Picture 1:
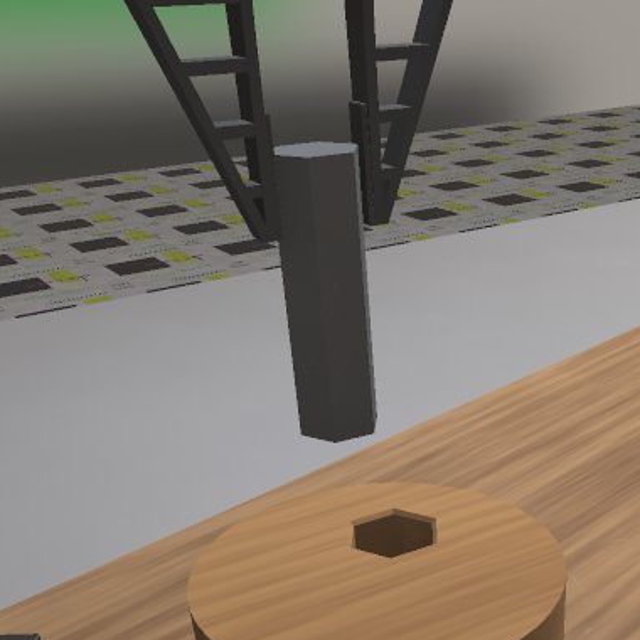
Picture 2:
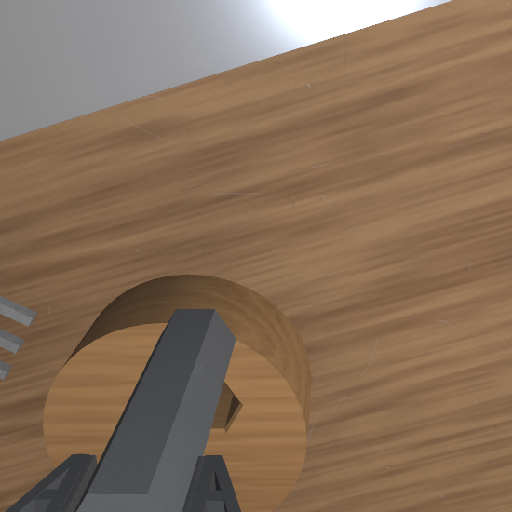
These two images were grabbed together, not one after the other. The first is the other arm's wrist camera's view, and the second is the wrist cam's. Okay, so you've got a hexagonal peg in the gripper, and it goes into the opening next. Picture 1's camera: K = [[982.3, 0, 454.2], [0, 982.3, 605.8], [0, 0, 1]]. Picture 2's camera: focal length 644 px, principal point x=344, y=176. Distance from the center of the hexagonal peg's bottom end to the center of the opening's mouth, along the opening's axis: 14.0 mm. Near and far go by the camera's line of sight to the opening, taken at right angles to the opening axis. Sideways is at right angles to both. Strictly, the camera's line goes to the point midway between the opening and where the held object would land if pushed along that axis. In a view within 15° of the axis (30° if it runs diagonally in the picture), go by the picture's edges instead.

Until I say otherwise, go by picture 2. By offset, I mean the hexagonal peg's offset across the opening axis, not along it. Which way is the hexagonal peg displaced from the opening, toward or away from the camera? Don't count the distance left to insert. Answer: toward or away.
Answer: toward
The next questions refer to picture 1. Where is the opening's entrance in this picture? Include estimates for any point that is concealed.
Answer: x=392, y=532
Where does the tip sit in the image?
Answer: x=339, y=425
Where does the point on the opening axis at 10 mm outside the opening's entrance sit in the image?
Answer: x=389, y=493
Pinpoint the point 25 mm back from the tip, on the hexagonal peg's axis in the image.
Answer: x=330, y=326
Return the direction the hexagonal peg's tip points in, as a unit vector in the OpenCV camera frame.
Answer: [0.02, 0.83, 0.55]
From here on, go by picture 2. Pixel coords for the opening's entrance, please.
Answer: x=204, y=406
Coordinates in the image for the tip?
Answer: x=197, y=338
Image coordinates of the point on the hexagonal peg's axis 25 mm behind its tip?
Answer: x=174, y=397
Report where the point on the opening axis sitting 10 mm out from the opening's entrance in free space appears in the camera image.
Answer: x=197, y=428
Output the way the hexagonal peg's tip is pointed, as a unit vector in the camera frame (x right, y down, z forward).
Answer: [-0.01, -0.31, 0.95]
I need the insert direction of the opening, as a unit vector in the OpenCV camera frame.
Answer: [0.00, -0.31, 0.95]
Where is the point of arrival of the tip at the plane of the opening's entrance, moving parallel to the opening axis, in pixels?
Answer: x=207, y=312
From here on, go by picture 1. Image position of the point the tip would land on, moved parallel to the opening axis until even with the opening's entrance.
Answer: x=344, y=476
